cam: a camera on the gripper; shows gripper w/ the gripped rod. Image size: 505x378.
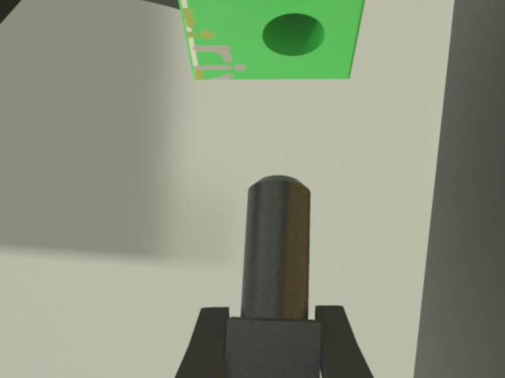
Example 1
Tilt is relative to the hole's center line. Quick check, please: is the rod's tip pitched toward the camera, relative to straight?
Yes

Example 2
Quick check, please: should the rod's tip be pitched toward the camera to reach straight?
No

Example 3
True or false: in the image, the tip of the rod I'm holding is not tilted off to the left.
True

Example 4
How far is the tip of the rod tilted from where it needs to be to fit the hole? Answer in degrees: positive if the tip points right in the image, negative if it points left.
+3°

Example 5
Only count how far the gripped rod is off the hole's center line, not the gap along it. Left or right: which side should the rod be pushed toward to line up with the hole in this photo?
right

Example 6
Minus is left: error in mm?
-3 mm

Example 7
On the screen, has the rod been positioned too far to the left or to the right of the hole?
It has been positioned too far to the left.

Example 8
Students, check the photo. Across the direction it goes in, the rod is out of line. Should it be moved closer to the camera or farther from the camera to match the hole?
Closer
